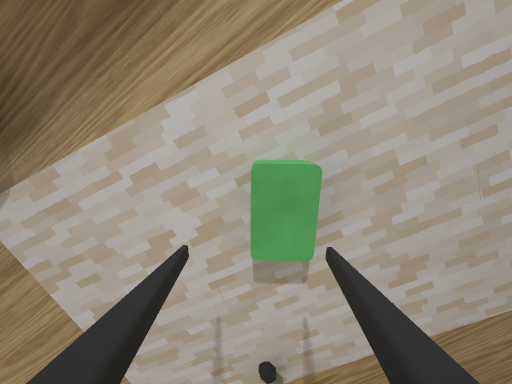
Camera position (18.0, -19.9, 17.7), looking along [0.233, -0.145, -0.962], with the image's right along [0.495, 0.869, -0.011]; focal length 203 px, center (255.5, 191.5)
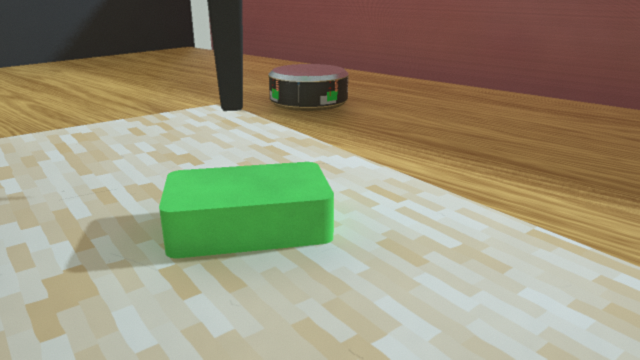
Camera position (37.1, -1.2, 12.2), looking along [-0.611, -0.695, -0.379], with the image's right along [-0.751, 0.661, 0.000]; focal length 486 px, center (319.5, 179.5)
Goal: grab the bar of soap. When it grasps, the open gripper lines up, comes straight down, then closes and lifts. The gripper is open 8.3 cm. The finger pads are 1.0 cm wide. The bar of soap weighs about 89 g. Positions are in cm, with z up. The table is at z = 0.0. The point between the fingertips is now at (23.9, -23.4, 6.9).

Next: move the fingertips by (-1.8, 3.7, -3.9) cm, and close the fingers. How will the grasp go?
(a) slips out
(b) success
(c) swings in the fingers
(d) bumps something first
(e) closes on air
e

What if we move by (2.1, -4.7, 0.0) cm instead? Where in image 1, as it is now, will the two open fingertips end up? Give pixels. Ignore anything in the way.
(148, 305) and (273, 307)

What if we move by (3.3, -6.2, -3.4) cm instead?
(163, 290) and (261, 291)

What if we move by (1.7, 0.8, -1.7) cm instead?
(220, 251) and (338, 252)

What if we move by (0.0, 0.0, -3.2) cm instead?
(202, 227) and (312, 228)

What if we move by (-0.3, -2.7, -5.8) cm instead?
(183, 225) and (276, 226)

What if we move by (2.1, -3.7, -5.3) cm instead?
(187, 254) and (278, 255)

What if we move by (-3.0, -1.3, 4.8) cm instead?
(64, 276) and (299, 279)

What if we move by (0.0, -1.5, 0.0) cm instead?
(167, 261) and (302, 263)
